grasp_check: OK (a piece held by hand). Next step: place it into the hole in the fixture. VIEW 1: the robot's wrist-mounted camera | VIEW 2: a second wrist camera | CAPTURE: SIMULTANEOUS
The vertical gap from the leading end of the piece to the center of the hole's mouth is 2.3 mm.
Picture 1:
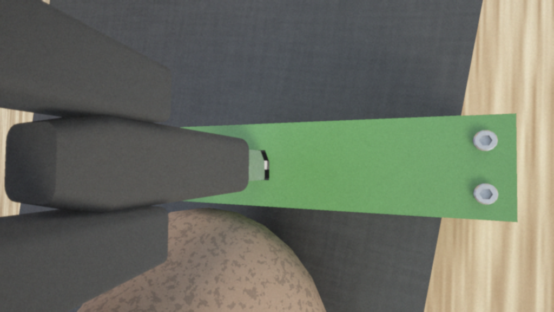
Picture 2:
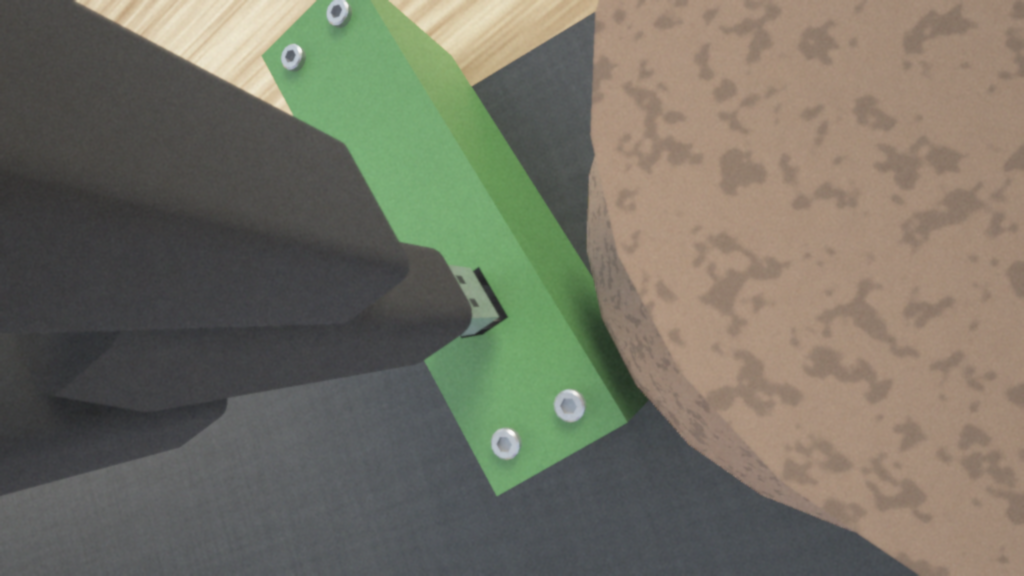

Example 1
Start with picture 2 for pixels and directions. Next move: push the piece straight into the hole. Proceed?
Yes. It's lined up and straight, so guide it straight in.
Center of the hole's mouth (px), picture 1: (254, 165)
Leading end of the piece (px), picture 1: (250, 164)
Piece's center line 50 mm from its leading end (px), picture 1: (49, 162)
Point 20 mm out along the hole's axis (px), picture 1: (212, 164)
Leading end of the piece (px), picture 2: (465, 306)
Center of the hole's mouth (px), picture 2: (472, 306)
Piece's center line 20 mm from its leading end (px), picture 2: (383, 306)
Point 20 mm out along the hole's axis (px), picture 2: (395, 306)
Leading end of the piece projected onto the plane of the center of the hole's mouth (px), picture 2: (472, 306)
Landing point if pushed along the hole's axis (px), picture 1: (254, 165)
